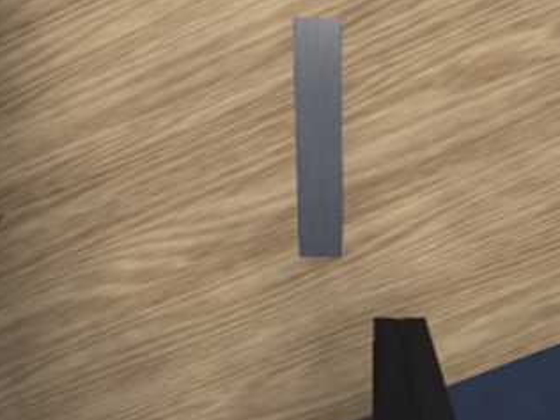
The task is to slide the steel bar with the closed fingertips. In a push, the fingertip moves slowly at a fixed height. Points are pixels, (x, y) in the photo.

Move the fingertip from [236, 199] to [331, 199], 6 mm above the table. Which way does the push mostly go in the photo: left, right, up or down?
right

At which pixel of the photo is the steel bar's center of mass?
[319, 141]

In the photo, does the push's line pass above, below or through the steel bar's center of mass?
Below it

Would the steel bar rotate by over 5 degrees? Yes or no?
Yes
